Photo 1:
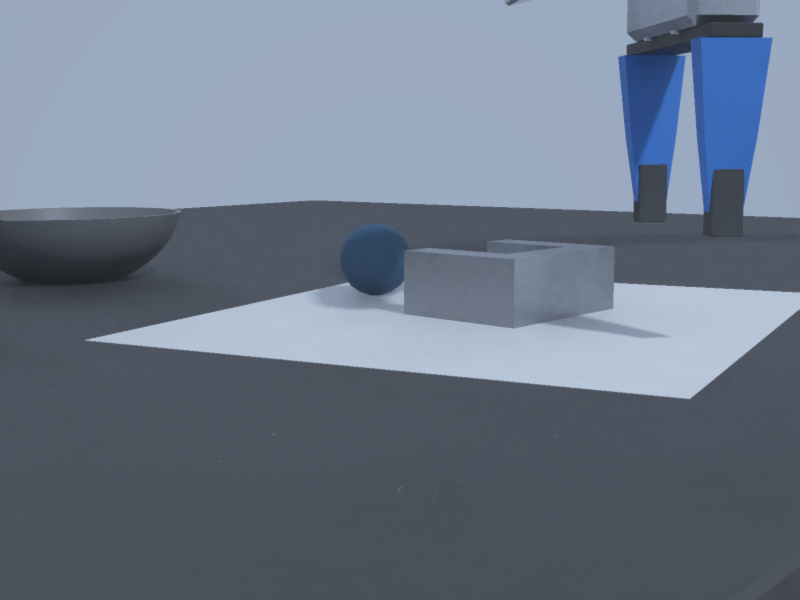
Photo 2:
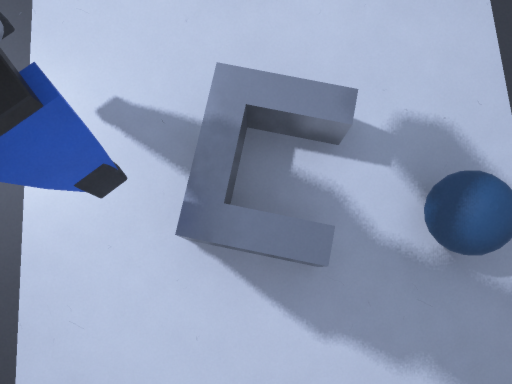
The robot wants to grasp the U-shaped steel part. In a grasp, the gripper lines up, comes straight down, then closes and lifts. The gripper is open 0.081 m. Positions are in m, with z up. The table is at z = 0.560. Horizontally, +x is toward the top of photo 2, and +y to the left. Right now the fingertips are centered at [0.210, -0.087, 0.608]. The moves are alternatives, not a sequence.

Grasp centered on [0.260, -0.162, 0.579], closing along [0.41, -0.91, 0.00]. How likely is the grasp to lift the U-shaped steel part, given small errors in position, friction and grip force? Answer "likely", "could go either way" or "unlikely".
unlikely

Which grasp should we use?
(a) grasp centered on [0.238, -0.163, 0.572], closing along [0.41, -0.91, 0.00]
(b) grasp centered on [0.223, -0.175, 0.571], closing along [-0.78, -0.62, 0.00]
(b)

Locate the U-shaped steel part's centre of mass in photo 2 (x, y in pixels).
[255, 165]
